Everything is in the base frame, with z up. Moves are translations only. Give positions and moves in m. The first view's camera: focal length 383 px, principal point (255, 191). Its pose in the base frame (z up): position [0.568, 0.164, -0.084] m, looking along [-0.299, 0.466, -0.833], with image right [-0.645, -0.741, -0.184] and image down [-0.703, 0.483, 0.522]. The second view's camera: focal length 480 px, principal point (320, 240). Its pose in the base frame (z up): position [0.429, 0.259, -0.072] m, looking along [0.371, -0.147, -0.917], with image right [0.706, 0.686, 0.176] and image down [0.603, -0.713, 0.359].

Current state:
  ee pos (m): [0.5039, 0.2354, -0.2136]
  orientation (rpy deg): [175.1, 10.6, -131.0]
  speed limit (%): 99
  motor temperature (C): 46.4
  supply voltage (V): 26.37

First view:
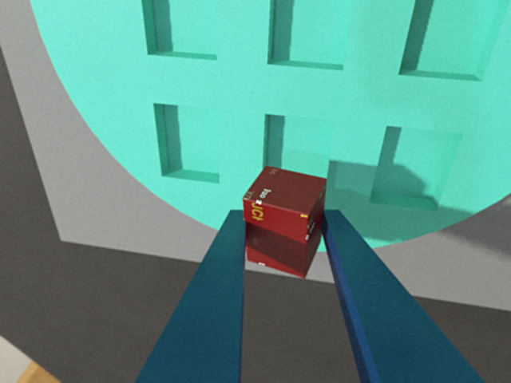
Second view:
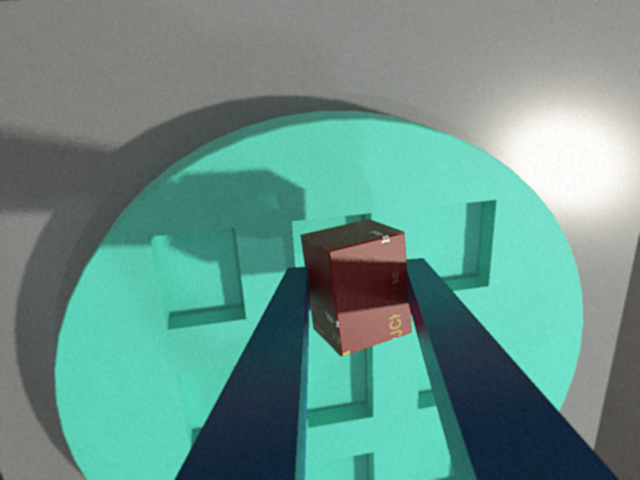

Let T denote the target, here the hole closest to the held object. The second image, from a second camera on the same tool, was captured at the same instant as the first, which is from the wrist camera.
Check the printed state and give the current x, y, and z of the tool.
[0.5039, 0.2354, -0.2136]
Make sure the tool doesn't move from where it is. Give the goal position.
[0.5039, 0.2354, -0.2136]
